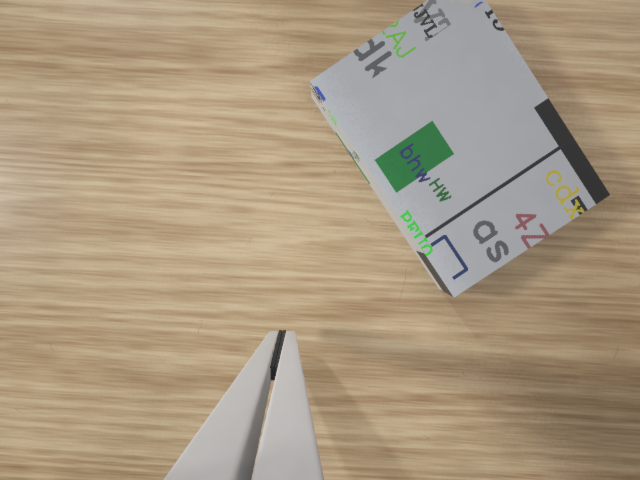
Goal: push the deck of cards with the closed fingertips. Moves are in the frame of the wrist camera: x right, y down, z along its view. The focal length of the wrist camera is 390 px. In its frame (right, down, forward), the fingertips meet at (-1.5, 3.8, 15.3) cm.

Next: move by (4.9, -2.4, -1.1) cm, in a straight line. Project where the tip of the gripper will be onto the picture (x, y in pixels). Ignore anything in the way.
(413, 277)

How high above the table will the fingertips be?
2.2 cm

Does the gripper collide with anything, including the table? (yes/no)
no

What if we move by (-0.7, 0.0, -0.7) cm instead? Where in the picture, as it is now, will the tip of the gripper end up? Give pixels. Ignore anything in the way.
(263, 340)

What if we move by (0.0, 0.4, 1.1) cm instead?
(285, 338)
